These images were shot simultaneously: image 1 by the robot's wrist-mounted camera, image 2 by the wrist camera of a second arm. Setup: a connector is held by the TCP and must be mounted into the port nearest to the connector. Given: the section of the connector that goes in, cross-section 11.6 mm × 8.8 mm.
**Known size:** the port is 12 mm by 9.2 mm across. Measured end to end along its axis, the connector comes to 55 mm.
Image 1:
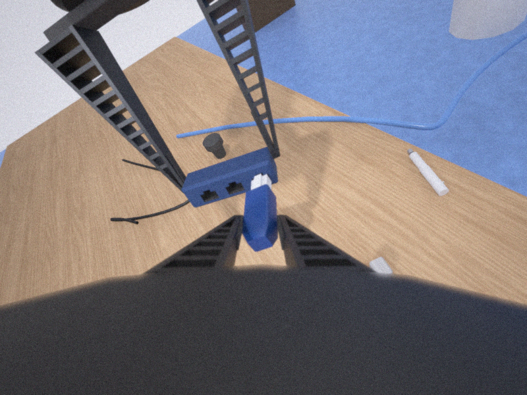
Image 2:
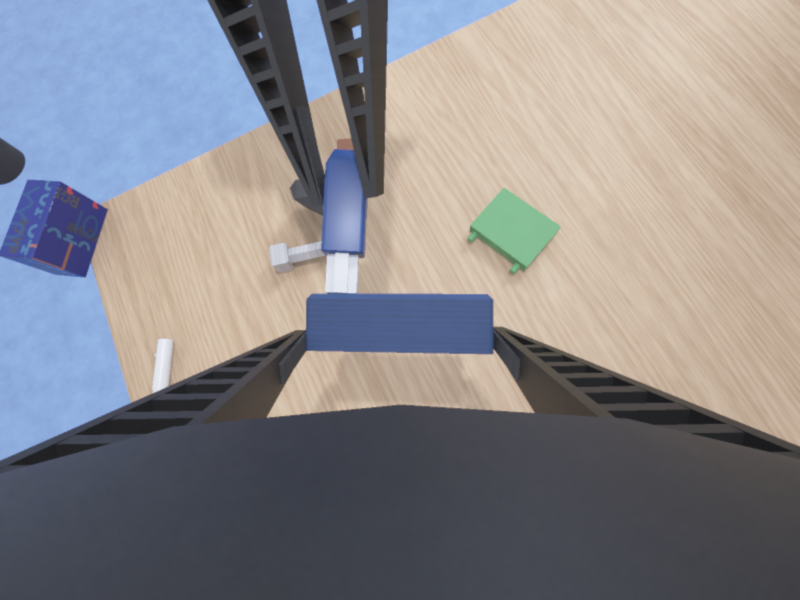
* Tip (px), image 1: (261, 180)
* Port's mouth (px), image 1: (261, 180)
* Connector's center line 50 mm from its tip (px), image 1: (260, 237)
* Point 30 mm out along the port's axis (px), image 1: (262, 209)
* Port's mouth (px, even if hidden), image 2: (341, 294)
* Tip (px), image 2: (341, 293)
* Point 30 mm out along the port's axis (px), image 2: (342, 217)
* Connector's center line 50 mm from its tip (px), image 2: (348, 166)
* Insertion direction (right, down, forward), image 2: [-0.01, 1.00, -0.04]
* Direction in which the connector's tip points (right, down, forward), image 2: [-0.04, 1.00, -0.05]
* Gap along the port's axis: 0 mm
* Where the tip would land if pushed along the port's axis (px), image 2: (341, 294)
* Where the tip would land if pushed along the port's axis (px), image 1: (261, 180)
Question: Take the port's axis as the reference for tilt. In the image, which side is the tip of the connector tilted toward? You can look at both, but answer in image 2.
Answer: Left
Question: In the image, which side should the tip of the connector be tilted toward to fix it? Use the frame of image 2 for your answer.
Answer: Right
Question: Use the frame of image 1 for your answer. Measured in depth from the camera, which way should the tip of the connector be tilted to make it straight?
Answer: Away from the camera
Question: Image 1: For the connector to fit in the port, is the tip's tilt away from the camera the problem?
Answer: No
